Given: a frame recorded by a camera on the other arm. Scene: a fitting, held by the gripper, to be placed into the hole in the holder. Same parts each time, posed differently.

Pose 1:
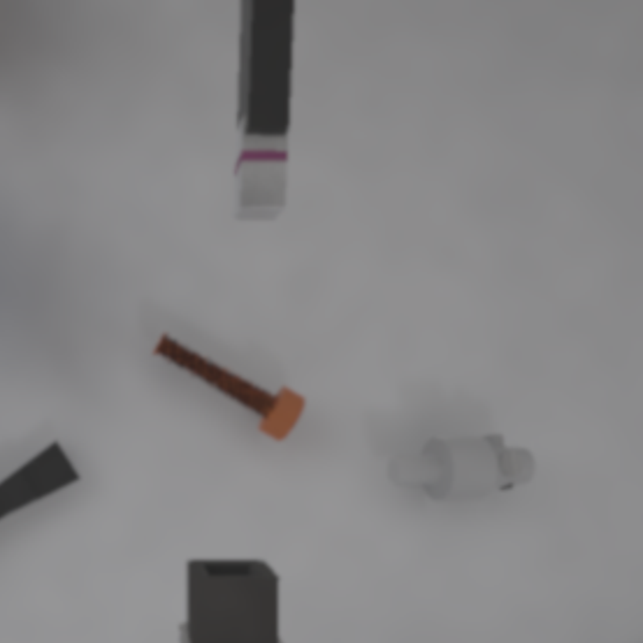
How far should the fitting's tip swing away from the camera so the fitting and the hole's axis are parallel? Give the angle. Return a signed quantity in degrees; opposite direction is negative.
-6

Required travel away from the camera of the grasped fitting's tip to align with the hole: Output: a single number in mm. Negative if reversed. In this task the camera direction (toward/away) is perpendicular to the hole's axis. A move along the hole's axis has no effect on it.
1

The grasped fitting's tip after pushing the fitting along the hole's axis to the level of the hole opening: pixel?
(255, 570)

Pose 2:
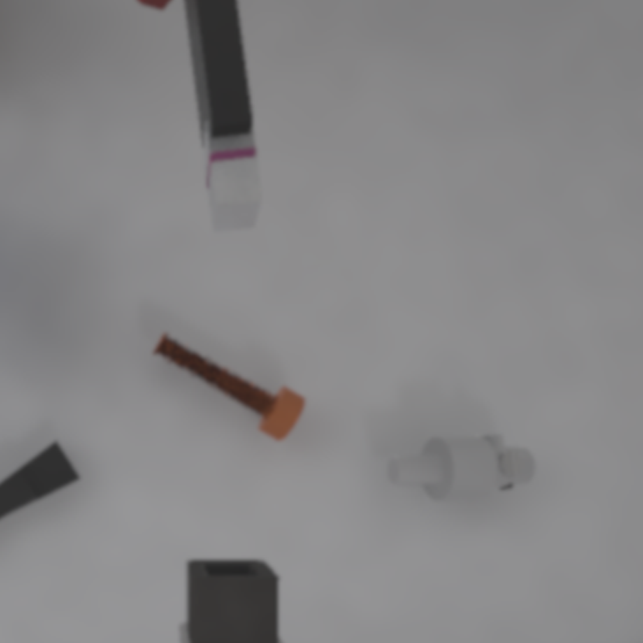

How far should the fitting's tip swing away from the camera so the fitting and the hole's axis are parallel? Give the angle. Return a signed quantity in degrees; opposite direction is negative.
8

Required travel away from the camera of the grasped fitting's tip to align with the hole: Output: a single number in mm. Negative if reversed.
5

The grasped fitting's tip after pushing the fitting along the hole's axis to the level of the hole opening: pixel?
(234, 574)

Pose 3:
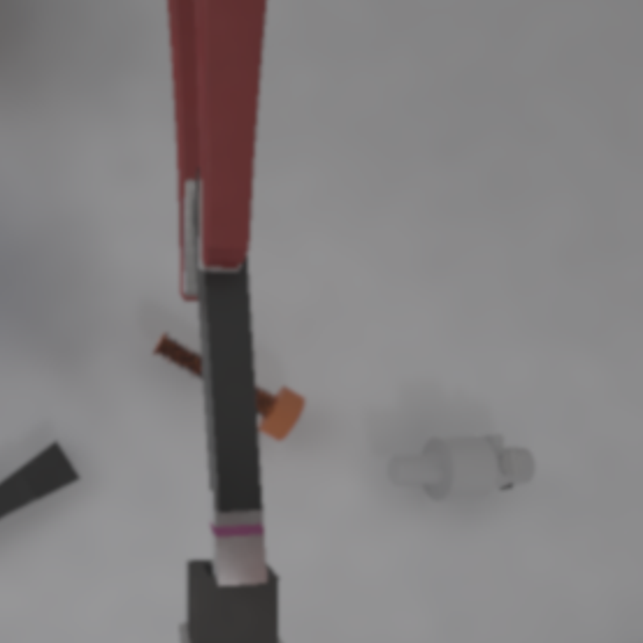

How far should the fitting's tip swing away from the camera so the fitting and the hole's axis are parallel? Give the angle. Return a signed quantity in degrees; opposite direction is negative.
1

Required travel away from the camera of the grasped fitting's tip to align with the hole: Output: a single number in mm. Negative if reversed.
13

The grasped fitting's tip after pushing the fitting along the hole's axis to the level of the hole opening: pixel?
(239, 584)

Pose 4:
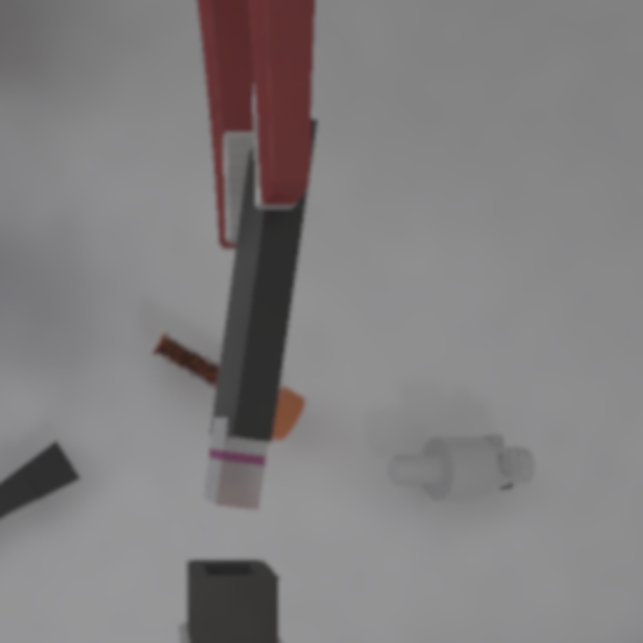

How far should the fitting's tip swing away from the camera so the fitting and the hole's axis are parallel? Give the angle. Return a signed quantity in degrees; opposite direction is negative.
1

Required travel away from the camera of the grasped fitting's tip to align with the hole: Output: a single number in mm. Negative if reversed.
4

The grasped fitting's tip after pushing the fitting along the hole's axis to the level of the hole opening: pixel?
(229, 573)

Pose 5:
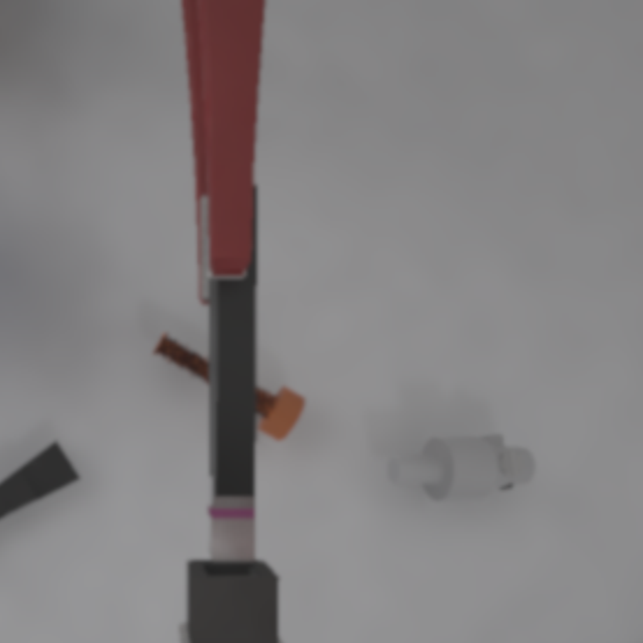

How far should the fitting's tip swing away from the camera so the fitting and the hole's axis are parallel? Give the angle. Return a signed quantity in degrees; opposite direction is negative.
0

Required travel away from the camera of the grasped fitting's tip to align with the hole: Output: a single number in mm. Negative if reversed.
0

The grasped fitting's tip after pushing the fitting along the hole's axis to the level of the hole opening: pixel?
(230, 568)

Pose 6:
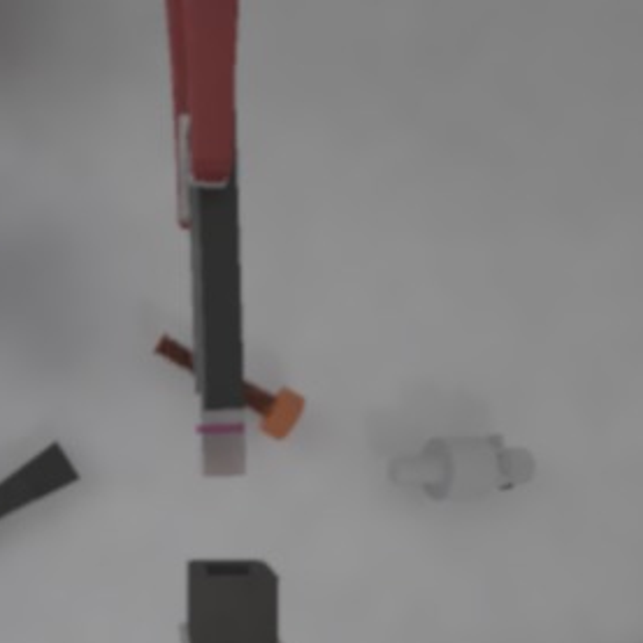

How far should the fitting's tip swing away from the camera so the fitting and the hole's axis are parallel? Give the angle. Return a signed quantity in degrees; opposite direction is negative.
-1

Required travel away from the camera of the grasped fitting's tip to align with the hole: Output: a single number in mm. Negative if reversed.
0

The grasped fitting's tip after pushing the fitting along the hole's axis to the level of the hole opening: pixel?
(220, 567)

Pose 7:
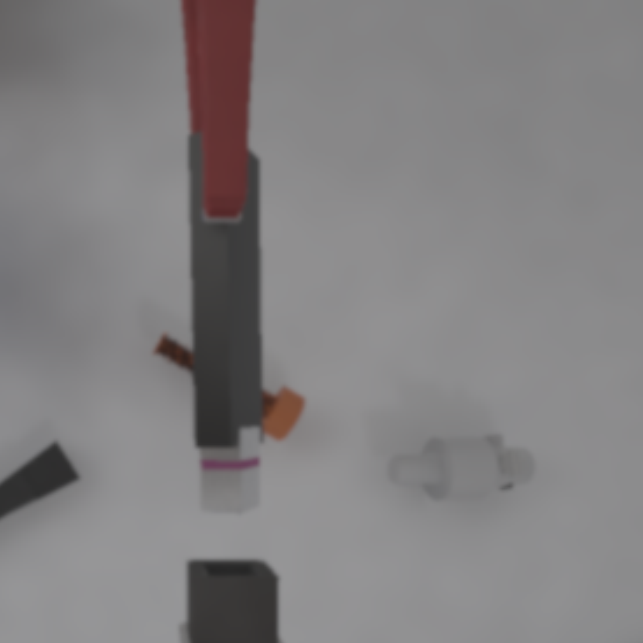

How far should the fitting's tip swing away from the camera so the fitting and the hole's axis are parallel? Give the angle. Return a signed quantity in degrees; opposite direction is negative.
-2

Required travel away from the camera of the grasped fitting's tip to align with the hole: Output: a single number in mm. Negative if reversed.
0

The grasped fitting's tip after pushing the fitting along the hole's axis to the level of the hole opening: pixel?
(231, 568)

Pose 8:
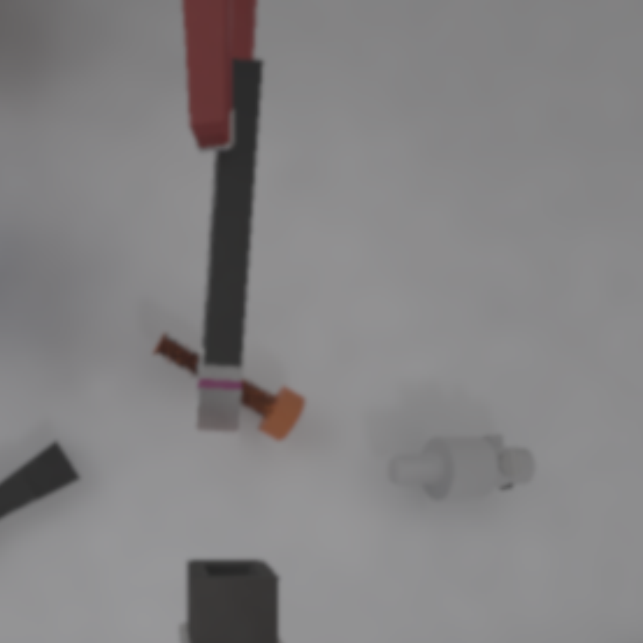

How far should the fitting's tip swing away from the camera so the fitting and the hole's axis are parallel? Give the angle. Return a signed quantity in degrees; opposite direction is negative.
0

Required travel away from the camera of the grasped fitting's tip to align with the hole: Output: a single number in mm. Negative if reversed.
-4

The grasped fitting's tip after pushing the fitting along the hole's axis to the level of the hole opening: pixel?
(215, 563)
